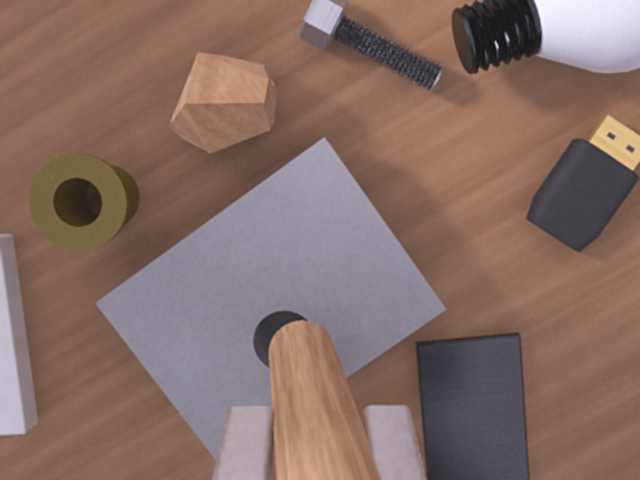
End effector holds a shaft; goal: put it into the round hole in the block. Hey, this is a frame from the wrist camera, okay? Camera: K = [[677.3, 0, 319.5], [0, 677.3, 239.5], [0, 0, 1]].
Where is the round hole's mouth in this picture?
(284, 341)

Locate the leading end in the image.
(301, 349)

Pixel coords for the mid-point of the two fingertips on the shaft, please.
(318, 422)

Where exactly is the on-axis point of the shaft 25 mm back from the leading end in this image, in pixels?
(309, 389)

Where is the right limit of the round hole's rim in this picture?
(315, 347)

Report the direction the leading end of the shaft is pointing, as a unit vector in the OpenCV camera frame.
[-0.09, -0.18, 0.98]

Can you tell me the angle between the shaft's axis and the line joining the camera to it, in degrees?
20

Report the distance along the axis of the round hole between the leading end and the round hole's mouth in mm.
8.0 mm

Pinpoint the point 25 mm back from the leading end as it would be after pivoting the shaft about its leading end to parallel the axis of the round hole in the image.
(296, 384)

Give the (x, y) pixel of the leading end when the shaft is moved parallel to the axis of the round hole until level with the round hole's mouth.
(302, 340)

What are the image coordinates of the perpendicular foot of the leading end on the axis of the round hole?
(282, 350)

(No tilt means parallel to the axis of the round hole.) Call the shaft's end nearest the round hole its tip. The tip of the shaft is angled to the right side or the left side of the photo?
It is angled to the left side.

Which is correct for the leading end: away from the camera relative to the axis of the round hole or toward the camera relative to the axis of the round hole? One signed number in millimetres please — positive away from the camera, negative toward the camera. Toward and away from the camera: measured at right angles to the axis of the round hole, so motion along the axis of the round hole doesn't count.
-1.1

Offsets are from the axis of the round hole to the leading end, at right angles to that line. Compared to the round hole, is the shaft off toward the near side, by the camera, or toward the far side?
Toward the near side, 1.1 mm.

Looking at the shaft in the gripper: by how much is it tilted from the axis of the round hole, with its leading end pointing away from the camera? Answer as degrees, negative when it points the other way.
-2

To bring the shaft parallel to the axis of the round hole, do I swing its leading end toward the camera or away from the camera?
Away
